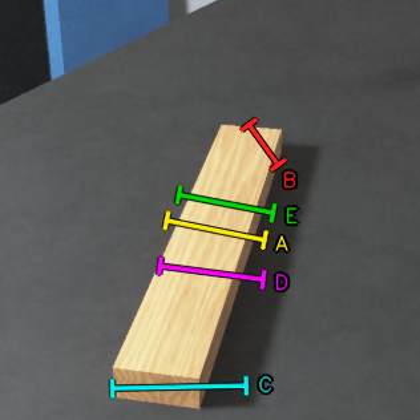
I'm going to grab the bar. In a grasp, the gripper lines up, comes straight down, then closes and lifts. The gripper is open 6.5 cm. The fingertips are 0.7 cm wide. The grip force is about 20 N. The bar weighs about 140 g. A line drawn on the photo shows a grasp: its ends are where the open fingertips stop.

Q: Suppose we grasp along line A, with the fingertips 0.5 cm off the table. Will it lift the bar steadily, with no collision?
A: Yes
